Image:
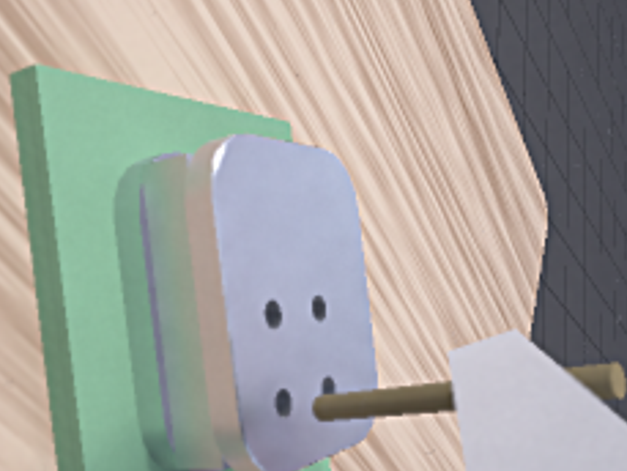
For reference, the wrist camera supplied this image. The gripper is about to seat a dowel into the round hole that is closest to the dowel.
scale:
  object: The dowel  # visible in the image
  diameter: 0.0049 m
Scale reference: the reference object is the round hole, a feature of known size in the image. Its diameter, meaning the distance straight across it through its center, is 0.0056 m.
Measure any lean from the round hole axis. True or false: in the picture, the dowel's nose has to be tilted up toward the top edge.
True

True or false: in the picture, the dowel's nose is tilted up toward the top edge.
False

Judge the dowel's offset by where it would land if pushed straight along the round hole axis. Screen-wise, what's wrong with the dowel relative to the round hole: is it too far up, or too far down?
It's too far down on the screen.

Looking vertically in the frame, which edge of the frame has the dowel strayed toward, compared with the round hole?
The bottom edge

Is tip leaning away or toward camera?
away

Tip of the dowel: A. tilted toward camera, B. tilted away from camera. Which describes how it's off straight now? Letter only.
B

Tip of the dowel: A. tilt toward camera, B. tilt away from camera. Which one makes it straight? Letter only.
A
